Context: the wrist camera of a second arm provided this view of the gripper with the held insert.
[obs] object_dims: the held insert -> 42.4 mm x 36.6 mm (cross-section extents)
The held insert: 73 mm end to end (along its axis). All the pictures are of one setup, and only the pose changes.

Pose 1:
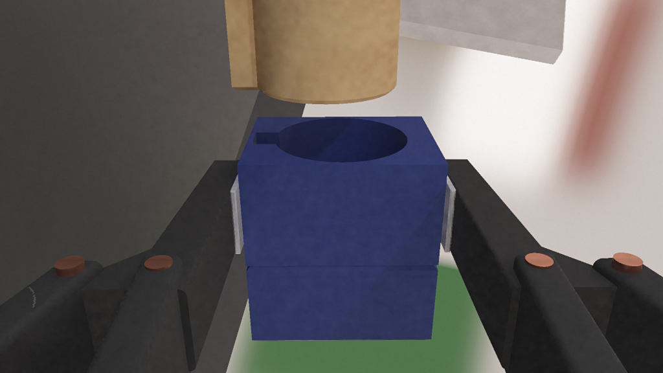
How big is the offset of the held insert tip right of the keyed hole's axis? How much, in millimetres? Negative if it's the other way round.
-3.9
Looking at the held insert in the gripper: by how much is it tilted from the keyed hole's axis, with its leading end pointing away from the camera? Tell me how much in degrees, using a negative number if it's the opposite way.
0
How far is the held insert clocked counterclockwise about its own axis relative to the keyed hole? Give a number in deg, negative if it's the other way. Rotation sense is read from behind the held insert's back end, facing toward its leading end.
0
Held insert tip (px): (326, 86)
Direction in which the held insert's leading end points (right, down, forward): [0.00, 0.91, 0.42]

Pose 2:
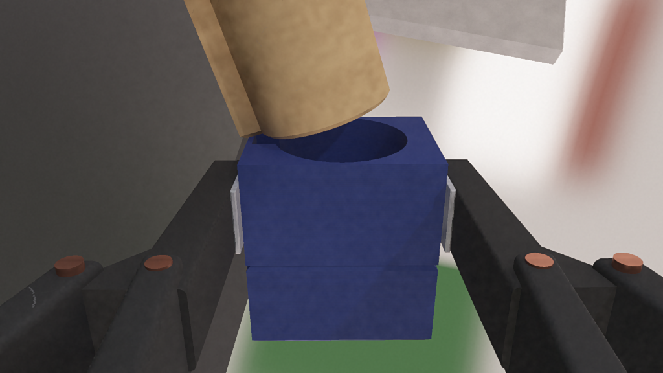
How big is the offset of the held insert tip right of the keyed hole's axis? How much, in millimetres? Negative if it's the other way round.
-4.1
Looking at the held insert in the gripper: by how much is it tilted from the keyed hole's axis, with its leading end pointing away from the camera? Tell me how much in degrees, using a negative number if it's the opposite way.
-1
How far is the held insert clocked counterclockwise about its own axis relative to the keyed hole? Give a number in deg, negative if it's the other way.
-8
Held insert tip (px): (326, 112)
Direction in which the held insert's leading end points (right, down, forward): [0.31, 0.87, 0.38]

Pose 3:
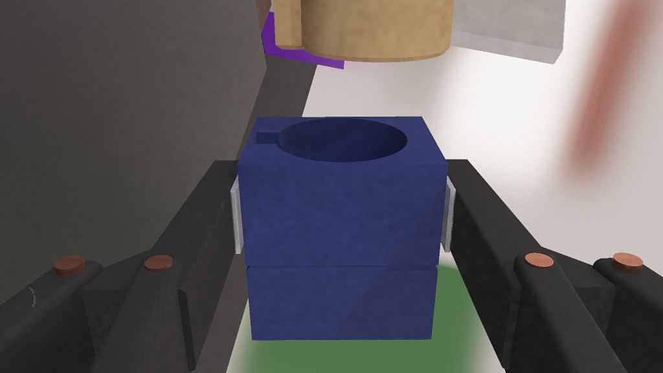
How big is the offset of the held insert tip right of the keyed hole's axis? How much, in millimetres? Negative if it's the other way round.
+8.5
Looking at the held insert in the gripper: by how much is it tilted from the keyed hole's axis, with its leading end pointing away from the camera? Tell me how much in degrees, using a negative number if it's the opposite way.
0
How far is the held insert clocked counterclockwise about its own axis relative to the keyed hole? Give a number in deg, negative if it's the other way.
-8
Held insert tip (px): (374, 49)
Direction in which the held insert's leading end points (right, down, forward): [0.00, 0.91, 0.41]

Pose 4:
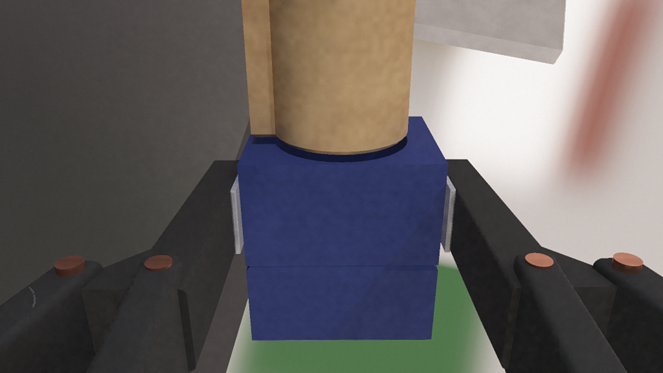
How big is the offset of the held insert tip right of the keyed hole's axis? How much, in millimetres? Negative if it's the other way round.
-0.1
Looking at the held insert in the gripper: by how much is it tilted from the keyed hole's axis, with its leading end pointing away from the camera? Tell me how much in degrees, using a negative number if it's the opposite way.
0
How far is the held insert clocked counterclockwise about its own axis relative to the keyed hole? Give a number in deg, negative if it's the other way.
0
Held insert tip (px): (340, 132)
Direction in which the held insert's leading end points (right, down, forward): [0.00, 0.91, 0.42]

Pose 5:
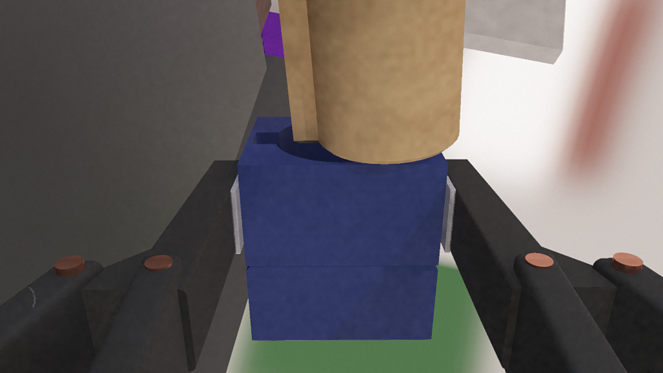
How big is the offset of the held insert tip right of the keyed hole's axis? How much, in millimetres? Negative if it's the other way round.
+12.6
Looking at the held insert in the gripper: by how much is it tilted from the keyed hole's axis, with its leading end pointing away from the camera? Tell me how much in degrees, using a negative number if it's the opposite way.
+3
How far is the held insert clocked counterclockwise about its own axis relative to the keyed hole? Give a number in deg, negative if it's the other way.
-7
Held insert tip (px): (387, 136)
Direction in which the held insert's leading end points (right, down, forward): [0.07, 0.88, 0.46]

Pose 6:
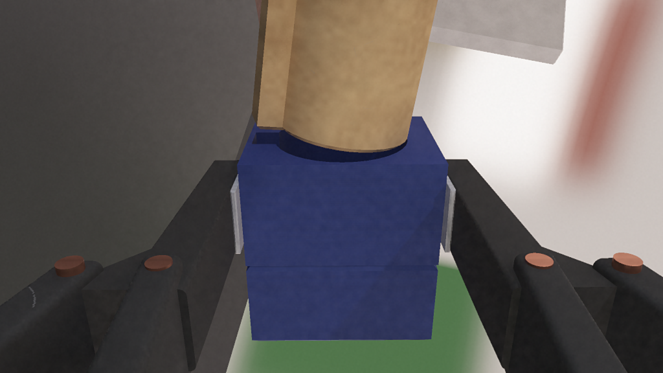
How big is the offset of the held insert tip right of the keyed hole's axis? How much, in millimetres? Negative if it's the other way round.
0.0
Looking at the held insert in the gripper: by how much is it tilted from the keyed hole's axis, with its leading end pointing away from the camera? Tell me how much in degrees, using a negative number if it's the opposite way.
0
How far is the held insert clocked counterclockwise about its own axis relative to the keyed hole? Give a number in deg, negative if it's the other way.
+16
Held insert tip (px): (341, 128)
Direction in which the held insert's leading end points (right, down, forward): [-0.15, 0.89, 0.42]

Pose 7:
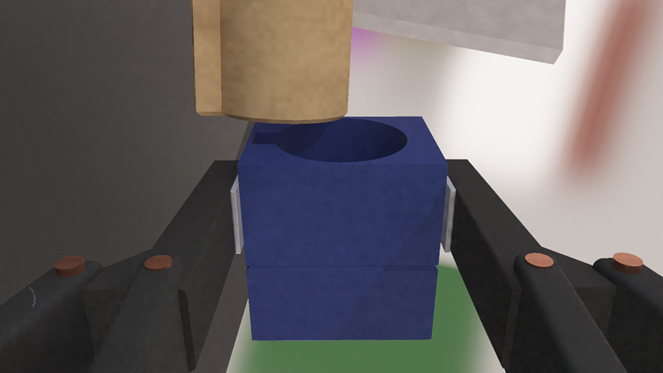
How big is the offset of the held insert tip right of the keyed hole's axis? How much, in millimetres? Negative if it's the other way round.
-16.1
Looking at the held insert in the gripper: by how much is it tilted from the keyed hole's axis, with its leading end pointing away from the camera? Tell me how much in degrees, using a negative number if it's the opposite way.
-8
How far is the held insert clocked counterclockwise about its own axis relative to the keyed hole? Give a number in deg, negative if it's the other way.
+16
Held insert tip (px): (283, 113)
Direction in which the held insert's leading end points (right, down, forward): [-0.04, 0.96, 0.29]

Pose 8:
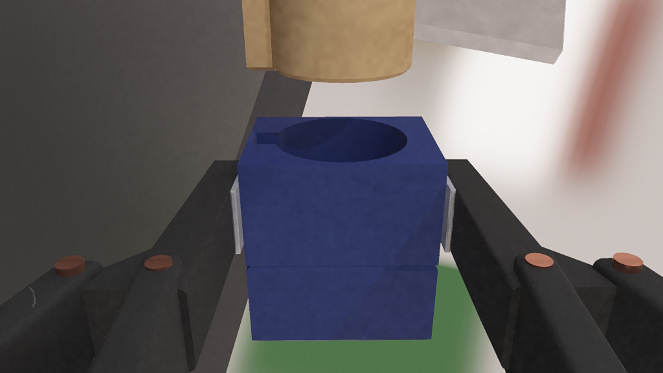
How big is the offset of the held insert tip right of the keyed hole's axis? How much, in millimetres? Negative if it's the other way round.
0.0
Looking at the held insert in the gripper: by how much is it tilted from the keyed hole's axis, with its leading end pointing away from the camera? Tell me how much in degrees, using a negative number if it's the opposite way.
0
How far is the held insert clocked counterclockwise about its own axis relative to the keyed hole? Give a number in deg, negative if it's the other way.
0
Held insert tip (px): (341, 67)
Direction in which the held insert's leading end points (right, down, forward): [0.00, 0.91, 0.42]
